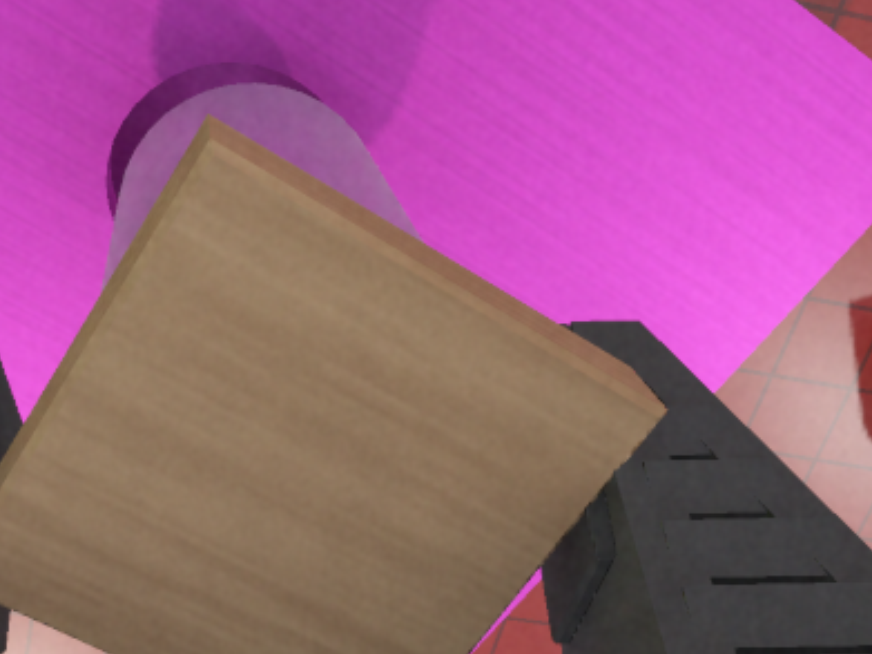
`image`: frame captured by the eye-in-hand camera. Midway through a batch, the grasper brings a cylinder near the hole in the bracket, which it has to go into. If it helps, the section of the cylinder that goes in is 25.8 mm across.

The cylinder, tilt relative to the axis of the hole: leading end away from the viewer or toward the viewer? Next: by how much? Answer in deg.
Away, 5 degrees

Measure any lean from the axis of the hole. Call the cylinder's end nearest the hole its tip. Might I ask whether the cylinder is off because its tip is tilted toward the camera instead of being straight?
No

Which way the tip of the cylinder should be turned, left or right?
It should be turned to the right.

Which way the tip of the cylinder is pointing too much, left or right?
It points too much to the left.

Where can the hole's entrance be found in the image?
[230, 186]

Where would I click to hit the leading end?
[251, 216]

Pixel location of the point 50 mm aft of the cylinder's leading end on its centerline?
[295, 459]

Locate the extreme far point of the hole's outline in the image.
[237, 299]

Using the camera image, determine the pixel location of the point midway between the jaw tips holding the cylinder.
[272, 385]

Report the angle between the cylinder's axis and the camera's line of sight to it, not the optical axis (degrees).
17 degrees

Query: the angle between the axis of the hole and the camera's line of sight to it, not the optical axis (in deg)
20 degrees

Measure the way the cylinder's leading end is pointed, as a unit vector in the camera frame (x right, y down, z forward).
[-0.05, -0.40, 0.92]

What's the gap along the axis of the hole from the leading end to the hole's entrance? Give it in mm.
9.7 mm

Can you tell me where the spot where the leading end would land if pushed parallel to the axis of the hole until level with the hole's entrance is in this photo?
[248, 183]
